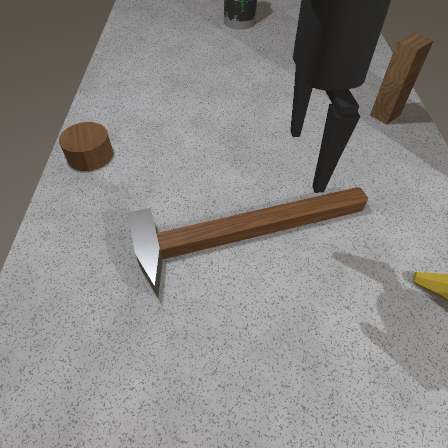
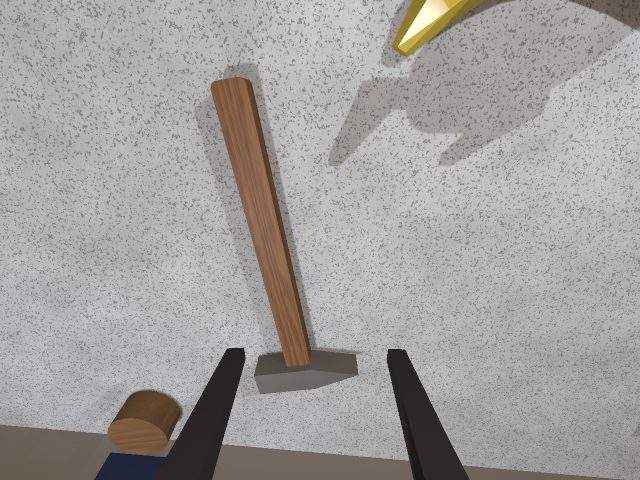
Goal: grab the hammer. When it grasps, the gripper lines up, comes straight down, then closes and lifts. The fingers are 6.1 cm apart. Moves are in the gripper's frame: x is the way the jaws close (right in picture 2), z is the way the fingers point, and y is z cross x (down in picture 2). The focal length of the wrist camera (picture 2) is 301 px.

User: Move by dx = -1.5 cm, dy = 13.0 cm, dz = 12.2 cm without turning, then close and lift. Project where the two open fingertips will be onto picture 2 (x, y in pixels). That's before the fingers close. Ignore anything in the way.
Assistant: (272, 356) and (335, 357)

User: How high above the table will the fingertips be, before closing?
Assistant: 1.4 cm

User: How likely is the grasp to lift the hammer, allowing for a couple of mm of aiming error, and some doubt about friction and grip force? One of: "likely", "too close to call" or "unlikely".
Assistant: likely

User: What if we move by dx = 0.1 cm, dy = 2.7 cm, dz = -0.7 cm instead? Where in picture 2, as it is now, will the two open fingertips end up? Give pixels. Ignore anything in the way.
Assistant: (249, 410) and (386, 412)

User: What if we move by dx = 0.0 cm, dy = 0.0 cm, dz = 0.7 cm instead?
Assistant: (248, 341) and (384, 342)
